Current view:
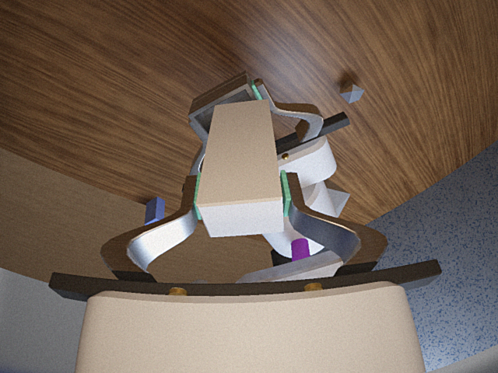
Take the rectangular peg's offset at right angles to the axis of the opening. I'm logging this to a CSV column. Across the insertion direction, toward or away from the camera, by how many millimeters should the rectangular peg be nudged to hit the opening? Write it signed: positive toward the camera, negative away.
-3.5
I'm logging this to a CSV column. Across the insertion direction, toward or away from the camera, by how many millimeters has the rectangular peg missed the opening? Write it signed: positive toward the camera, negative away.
3.5
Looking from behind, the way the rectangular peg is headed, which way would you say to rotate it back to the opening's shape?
Counterclockwise.
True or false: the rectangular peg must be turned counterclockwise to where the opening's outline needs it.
True
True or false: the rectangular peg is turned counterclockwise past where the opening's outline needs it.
False
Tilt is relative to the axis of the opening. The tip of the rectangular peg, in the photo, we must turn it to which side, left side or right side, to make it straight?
left
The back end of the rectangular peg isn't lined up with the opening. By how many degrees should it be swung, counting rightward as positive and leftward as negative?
+2°
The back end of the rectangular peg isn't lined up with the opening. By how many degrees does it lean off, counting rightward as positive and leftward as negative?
-2°
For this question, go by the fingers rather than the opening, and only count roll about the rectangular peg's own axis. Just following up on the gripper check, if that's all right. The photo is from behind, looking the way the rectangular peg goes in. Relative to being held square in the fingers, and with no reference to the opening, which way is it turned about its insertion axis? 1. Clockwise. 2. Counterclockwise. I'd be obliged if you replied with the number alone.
2
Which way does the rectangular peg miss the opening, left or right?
right
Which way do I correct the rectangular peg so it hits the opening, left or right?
left
